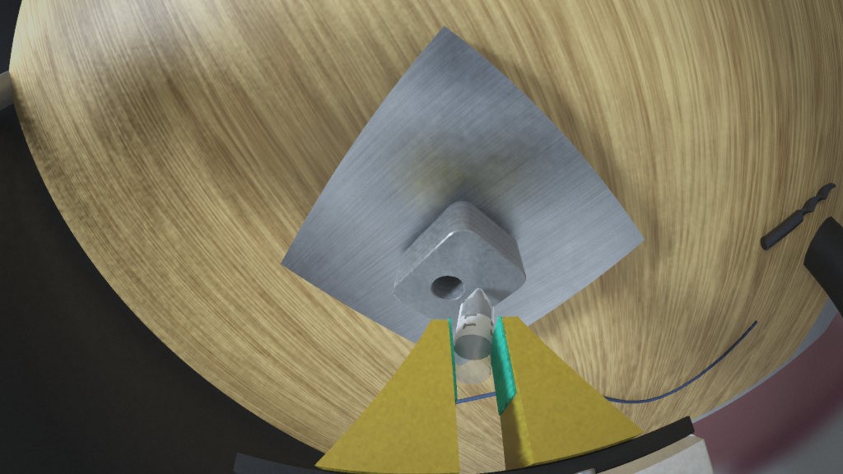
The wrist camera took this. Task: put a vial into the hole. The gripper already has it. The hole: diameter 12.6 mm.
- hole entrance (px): (448, 288)
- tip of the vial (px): (479, 291)
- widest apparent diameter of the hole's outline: 33 px
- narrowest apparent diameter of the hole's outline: 23 px
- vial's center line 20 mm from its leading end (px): (475, 329)
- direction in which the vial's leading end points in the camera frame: [0.22, -0.47, 0.86]
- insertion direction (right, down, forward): [0.10, -0.56, 0.82]
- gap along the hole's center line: 1.9 mm
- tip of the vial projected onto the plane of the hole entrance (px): (478, 287)
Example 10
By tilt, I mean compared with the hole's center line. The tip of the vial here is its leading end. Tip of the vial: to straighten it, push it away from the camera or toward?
Toward
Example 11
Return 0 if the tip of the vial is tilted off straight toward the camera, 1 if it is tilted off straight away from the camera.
1
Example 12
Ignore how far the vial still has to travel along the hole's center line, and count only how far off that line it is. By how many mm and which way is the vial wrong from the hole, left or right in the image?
11.8 mm right
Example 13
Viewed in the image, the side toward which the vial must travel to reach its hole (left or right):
Left
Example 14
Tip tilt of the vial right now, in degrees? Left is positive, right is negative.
-6°
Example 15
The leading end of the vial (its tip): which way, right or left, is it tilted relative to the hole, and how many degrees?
Right, 6°
